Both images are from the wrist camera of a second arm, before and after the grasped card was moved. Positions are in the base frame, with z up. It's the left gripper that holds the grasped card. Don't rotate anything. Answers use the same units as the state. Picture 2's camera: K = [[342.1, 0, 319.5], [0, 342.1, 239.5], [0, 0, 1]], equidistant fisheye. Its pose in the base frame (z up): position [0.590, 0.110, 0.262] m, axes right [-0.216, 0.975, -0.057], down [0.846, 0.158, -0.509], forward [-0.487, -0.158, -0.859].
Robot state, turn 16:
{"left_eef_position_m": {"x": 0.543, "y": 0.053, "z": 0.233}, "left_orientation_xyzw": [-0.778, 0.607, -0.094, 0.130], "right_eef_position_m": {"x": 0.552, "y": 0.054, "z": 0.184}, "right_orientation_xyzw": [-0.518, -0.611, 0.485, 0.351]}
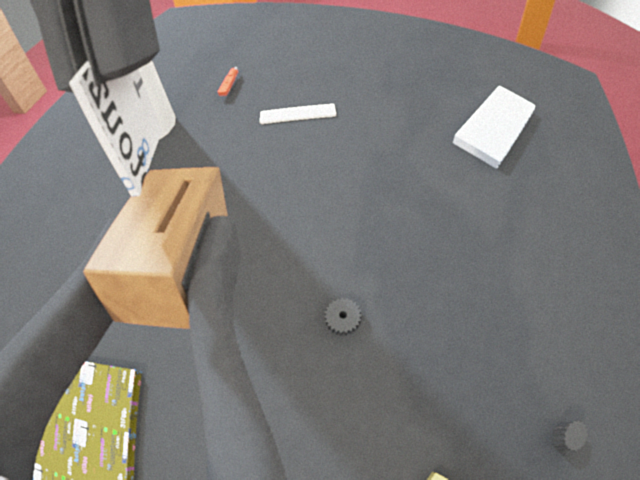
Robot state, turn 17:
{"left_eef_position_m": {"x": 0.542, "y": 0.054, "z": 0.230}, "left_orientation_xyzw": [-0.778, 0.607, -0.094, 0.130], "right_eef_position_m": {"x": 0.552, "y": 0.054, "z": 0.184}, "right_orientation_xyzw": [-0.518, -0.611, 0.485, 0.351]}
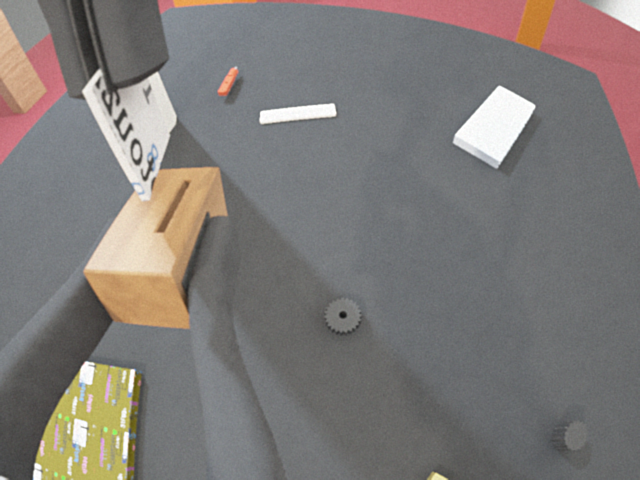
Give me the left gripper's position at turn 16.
{"x": 0.543, "y": 0.053, "z": 0.233}

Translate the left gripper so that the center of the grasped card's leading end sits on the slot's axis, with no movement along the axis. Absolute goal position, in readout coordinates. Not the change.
{"x": 0.544, "y": 0.059, "z": 0.231}
